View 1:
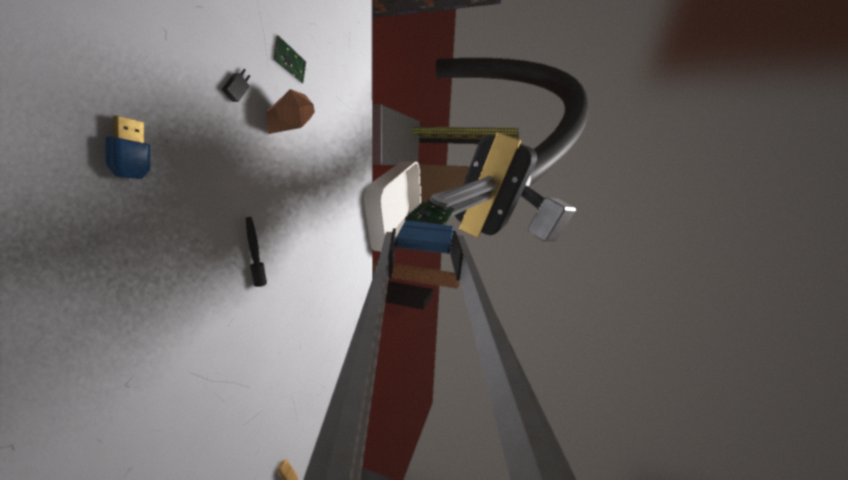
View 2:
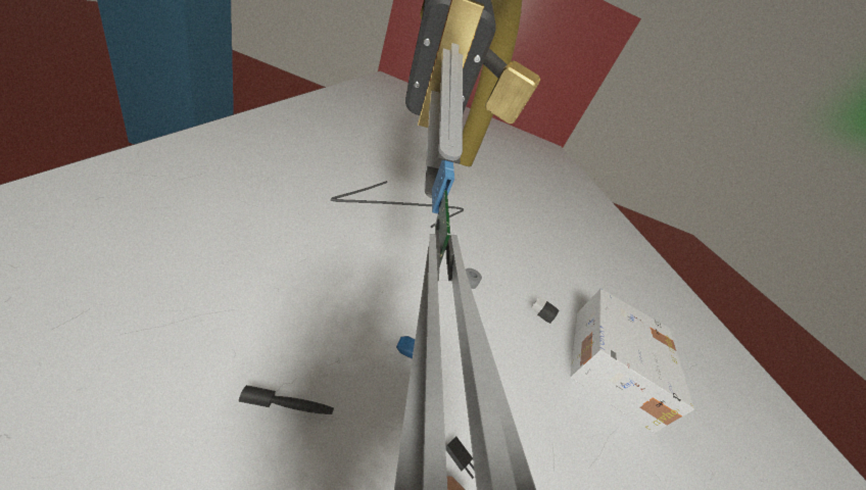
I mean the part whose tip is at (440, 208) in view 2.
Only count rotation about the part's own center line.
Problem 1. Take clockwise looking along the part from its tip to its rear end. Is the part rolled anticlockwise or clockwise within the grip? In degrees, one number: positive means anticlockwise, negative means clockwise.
11
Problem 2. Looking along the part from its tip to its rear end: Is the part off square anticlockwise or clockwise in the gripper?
anticlockwise
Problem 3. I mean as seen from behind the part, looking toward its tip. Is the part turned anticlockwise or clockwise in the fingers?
clockwise
